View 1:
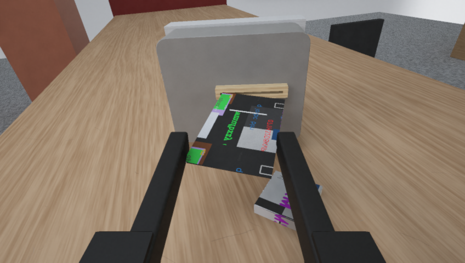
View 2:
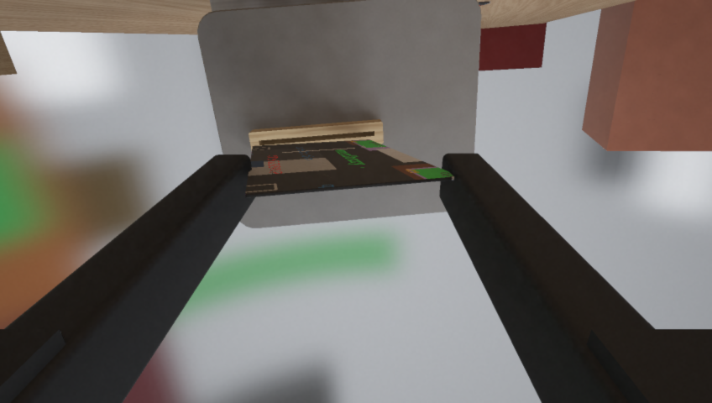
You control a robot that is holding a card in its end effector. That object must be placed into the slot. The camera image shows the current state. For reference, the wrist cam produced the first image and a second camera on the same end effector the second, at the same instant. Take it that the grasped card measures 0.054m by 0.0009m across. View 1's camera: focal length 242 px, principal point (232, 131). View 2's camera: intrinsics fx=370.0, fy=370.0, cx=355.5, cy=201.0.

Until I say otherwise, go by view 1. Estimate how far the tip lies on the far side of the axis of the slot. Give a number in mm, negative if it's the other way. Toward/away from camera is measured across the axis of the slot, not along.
-0.7
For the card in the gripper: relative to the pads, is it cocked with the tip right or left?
Right
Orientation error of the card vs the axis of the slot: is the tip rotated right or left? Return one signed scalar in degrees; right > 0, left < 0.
11
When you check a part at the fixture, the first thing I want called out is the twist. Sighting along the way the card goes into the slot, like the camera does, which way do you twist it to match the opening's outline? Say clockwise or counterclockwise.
counterclockwise
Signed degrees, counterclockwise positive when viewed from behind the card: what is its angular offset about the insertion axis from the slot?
-4
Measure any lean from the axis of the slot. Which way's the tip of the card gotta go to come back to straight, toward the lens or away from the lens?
Away
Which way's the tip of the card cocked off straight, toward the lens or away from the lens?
Toward
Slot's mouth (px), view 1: (251, 93)
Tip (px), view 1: (253, 96)
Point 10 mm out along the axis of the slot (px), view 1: (251, 98)
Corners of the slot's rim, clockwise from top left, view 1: (220, 92), (283, 90), (283, 93), (220, 95)
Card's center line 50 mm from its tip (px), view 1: (239, 132)
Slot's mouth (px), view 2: (317, 138)
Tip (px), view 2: (313, 143)
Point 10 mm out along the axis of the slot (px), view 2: (316, 143)
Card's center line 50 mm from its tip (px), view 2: (332, 161)
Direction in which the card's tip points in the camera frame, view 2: [-0.24, -0.27, 0.93]
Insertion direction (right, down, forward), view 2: [-0.05, -0.38, 0.93]
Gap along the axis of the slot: 7.4 mm
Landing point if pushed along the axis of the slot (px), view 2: (313, 139)
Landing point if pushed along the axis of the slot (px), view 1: (253, 92)
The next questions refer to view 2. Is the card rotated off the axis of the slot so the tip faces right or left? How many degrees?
Left, 11°
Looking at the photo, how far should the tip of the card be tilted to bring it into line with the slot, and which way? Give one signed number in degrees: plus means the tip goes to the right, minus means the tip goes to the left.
11°
